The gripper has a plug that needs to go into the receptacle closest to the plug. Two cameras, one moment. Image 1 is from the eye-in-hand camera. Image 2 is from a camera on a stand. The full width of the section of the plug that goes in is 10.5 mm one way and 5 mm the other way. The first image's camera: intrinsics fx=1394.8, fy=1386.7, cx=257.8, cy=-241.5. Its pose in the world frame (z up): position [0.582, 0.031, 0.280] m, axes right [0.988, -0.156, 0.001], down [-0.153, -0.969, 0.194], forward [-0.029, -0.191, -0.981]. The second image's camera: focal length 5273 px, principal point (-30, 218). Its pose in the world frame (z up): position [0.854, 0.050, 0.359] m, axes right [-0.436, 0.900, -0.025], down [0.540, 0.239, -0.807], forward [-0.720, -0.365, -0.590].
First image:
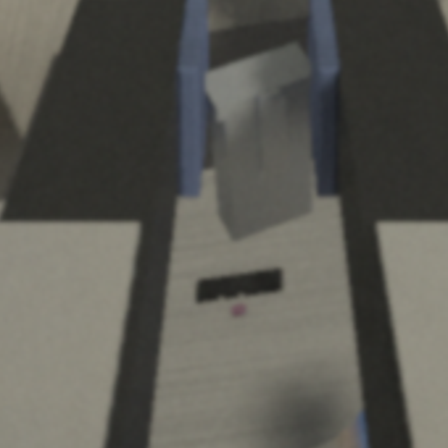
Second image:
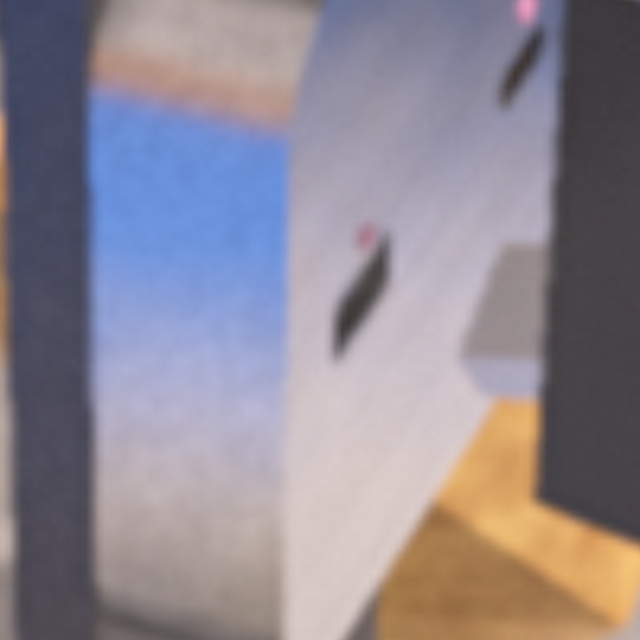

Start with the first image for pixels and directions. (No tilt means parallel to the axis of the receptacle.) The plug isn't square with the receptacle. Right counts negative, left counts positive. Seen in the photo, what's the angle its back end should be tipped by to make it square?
4°

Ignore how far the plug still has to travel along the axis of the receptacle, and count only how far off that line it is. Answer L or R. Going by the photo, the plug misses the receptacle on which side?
R

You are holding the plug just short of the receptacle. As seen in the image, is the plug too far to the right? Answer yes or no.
Yes

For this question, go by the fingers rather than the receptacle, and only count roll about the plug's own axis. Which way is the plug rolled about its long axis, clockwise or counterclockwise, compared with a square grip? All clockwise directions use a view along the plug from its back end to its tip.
counterclockwise

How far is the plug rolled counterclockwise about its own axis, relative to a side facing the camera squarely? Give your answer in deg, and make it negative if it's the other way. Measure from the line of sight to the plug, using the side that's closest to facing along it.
21

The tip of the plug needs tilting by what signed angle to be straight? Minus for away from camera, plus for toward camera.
+21°

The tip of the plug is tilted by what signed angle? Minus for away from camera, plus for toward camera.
-21°

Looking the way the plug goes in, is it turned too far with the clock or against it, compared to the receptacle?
Against it

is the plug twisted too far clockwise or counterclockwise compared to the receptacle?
counterclockwise

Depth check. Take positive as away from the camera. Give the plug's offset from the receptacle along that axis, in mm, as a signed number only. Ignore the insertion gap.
-6
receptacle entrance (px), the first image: (239, 285)
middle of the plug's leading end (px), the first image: (265, 213)
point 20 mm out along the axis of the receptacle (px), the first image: (213, 138)
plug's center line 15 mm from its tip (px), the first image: (260, 123)
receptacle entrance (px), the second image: (362, 297)
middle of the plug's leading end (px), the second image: (491, 320)
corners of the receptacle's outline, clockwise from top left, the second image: (391, 226), (390, 286), (333, 368), (334, 308)
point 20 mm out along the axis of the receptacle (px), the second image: (618, 364)
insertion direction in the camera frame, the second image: [-0.90, -0.24, 0.37]
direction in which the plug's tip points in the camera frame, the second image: [-0.79, 0.00, 0.62]
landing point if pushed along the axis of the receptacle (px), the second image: (336, 279)
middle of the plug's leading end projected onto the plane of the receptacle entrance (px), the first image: (281, 303)

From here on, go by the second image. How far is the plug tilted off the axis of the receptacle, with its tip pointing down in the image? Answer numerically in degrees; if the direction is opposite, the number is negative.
12

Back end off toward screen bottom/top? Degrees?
Toward screen top, 12°
